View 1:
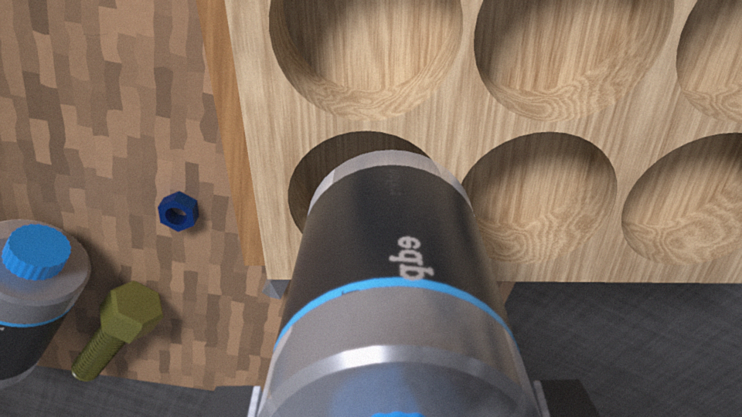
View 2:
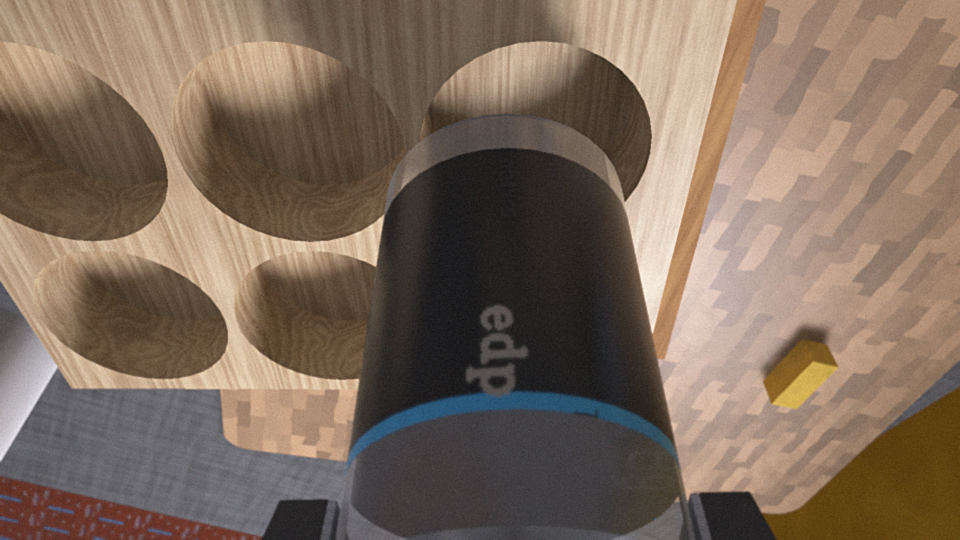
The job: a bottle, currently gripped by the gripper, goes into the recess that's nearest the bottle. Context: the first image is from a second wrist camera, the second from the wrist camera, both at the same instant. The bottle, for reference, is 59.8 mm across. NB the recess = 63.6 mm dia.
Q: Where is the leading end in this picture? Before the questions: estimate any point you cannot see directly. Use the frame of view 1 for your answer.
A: (389, 223)
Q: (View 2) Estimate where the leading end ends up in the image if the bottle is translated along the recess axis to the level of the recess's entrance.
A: (502, 165)
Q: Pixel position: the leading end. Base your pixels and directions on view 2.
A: (503, 207)
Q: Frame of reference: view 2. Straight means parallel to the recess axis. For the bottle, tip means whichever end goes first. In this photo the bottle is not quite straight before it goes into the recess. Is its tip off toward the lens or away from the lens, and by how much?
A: Toward the lens, 5.7°
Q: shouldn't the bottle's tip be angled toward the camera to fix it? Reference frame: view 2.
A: no
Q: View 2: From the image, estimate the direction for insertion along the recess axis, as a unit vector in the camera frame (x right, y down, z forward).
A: [0.01, -0.67, 0.74]
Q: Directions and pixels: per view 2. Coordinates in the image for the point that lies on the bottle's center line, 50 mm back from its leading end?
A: (508, 370)
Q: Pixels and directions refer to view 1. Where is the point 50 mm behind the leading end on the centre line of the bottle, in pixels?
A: (392, 313)
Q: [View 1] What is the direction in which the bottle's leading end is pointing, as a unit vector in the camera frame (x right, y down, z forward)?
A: [0.01, -0.48, 0.88]
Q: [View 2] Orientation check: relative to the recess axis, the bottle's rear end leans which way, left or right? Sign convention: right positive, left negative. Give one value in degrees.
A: -0.4
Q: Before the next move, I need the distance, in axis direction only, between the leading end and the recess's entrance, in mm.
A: 20 mm
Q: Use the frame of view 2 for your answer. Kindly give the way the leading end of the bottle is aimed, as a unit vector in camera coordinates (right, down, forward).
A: [0.01, -0.74, 0.67]
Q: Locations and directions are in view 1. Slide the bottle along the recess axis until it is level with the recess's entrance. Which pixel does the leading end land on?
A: (388, 194)
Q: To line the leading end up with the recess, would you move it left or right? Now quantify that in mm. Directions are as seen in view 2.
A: Right, 9 mm
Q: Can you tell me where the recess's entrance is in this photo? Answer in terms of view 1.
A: (366, 202)
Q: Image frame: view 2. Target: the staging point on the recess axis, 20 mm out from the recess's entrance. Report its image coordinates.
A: (539, 196)
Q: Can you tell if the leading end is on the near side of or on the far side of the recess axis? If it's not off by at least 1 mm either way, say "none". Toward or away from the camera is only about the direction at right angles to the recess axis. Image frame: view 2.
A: Far side
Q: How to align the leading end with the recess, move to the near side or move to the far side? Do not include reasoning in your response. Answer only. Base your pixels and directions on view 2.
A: Near side
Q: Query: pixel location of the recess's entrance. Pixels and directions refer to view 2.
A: (534, 153)
